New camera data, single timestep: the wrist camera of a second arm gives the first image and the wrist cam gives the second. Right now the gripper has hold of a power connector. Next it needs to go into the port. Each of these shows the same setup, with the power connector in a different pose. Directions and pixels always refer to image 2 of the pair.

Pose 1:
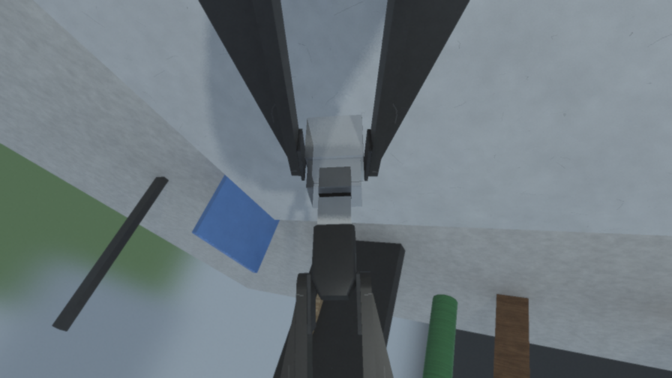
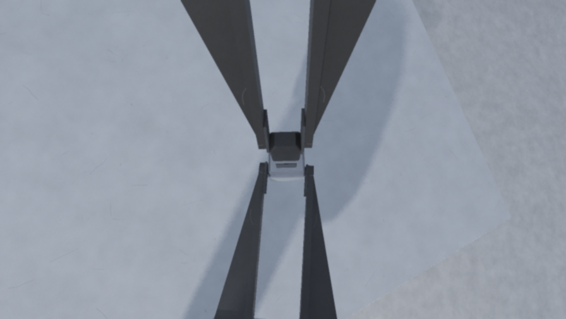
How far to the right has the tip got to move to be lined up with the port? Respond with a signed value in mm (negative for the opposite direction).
0.0
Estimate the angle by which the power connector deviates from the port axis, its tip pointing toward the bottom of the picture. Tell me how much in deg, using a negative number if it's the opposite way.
0
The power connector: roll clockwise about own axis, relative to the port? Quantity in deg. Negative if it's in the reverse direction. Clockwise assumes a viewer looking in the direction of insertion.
0
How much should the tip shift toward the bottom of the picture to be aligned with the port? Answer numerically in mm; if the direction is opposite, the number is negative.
0.0
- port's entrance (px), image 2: [286, 157]

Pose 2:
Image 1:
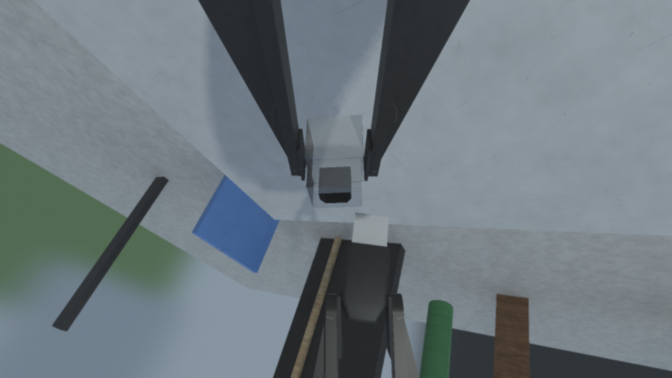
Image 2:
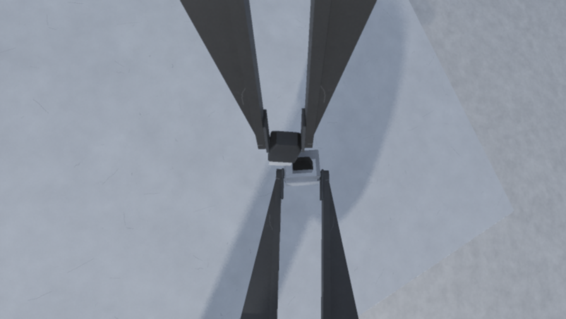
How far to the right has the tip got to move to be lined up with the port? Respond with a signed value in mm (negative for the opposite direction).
+15.8
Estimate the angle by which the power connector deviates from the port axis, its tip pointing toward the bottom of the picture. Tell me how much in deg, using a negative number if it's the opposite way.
+3
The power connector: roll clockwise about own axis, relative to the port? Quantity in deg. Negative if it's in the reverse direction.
+5
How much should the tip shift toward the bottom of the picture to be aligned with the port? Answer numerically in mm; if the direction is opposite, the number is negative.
+1.2
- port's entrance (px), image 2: [302, 163]

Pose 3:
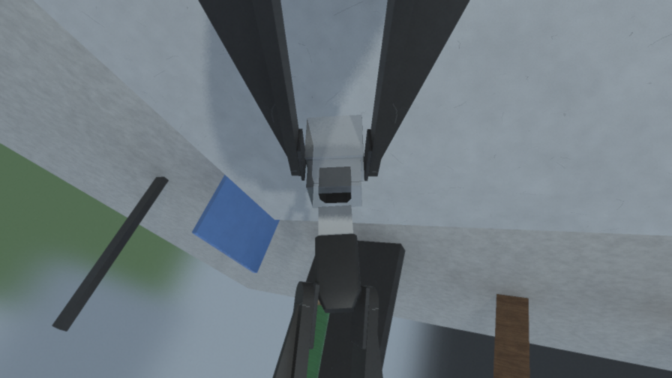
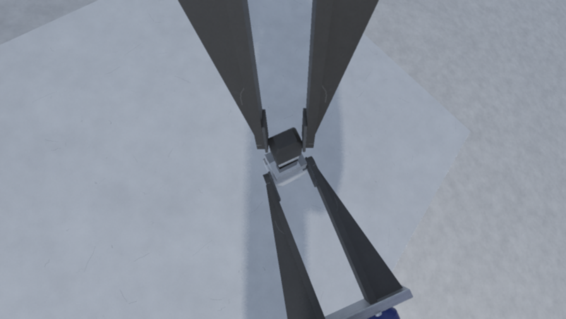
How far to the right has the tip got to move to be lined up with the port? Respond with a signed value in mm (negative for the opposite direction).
0.0
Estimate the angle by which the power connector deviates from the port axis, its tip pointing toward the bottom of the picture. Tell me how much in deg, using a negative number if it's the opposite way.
-2
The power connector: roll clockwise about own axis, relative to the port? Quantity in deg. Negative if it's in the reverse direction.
+2
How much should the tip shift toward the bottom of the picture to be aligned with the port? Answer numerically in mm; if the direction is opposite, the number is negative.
0.0
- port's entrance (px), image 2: [285, 159]
